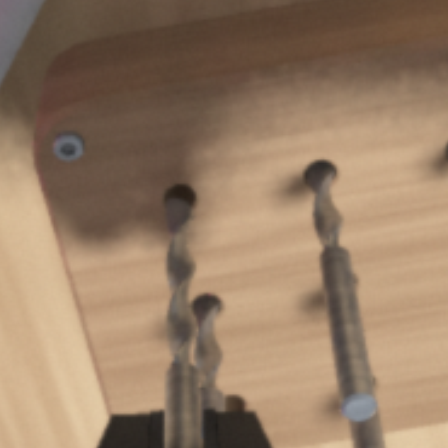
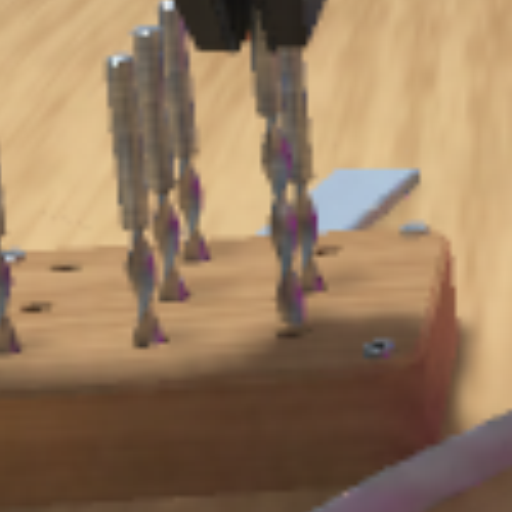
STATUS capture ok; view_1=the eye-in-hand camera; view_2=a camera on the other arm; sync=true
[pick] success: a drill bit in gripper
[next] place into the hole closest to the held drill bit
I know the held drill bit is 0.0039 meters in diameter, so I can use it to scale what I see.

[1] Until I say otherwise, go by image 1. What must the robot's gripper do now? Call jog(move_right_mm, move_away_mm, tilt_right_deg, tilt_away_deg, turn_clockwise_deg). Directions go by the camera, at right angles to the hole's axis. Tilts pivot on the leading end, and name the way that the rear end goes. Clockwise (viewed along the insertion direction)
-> jog(0.0, 0.0, 0, 0, 0)
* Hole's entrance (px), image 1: (180, 199)
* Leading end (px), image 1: (180, 205)
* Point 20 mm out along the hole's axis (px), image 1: (181, 311)
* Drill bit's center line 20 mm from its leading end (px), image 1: (181, 319)
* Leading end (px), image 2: (292, 322)
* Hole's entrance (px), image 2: (292, 331)
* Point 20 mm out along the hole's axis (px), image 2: (278, 183)
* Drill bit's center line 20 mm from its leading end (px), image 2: (277, 173)
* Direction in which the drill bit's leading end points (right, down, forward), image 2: [0.08, 0.98, 0.16]
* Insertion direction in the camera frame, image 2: [0.07, 0.98, 0.16]
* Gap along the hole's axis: 1.3 mm
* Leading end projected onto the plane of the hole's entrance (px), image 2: (293, 331)
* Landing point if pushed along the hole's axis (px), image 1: (180, 199)
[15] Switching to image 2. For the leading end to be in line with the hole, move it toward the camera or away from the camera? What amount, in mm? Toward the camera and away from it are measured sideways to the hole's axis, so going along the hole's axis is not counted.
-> 0.0 mm
